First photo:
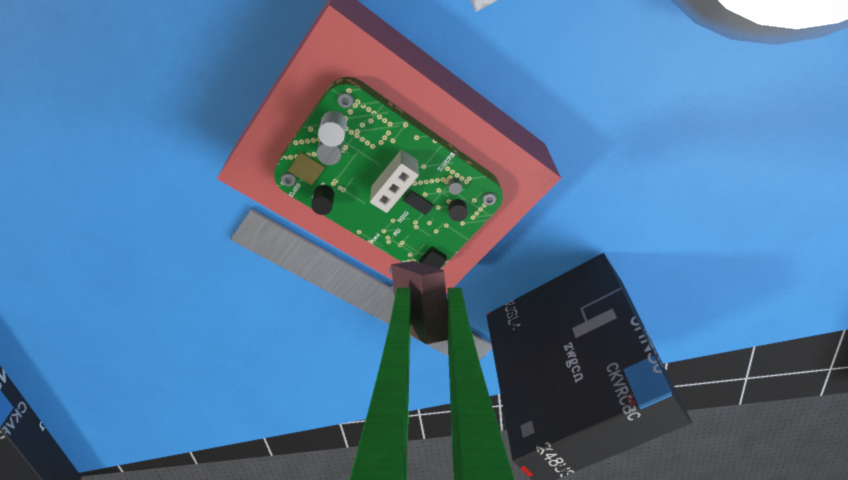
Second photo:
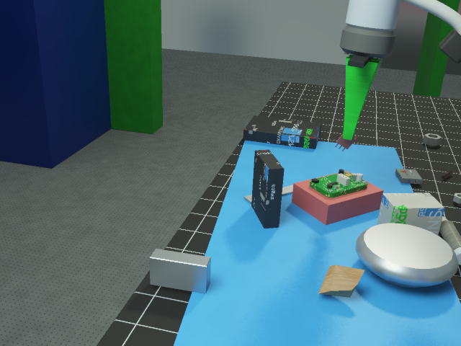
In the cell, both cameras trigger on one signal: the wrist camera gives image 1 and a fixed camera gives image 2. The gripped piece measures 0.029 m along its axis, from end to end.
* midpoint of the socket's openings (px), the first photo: x=394, y=188
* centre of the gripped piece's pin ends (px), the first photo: x=394, y=288
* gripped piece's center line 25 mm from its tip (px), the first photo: x=428, y=304
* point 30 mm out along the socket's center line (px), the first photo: x=393, y=243
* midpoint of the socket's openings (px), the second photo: x=343, y=176
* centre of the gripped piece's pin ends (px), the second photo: x=339, y=148
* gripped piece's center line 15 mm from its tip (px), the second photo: x=345, y=141
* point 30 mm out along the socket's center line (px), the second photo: x=346, y=154
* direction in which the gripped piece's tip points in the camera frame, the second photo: [-0.33, 0.54, 0.77]
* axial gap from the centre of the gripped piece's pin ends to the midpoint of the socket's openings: 36.0 mm
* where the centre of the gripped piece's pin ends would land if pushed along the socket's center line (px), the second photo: x=335, y=174
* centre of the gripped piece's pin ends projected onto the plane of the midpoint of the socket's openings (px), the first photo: x=394, y=218

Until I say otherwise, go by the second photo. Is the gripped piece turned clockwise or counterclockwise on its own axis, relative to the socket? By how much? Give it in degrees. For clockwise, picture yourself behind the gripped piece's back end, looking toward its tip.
counterclockwise, 38°

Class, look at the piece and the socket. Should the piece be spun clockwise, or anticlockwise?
clockwise

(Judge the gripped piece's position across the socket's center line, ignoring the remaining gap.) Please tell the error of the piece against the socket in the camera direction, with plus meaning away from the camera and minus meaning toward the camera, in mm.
+1.4 mm

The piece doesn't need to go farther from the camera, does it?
No, it doesn't.

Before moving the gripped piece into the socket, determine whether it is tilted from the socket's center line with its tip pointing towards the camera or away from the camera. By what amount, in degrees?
away, 26°

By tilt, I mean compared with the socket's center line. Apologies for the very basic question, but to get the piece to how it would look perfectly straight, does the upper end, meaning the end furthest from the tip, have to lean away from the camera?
Yes

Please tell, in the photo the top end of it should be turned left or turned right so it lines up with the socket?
left

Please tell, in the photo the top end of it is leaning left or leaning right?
right

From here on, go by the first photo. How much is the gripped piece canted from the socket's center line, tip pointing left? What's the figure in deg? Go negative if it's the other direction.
+19

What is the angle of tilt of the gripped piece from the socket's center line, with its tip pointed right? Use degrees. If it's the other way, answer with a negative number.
-19
